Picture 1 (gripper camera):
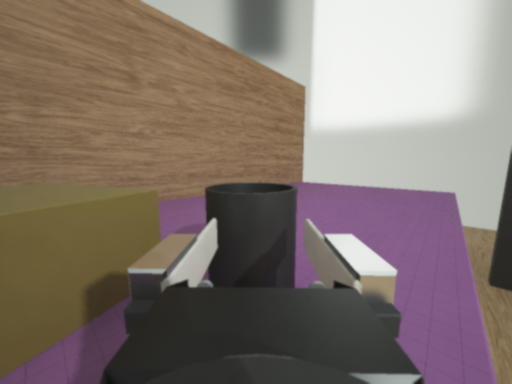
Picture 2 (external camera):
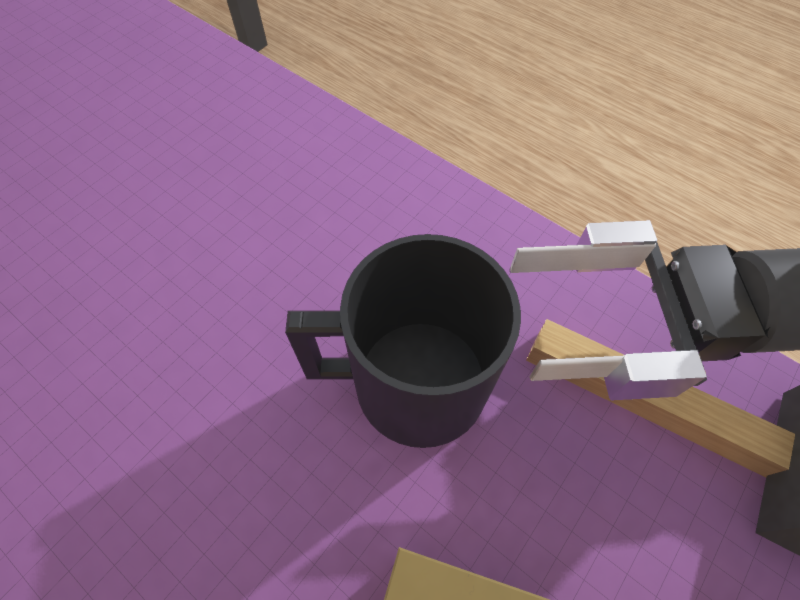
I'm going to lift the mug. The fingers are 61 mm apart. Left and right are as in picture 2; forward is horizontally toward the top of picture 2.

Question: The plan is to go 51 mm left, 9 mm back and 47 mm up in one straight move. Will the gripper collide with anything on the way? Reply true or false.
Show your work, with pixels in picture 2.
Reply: Path of the gripper's tip: [523, 312] to [431, 282]
Height above the table: 74 mm to 120 mm
After 25 mm, a finger hits the mug at [508, 354].
Answer: true
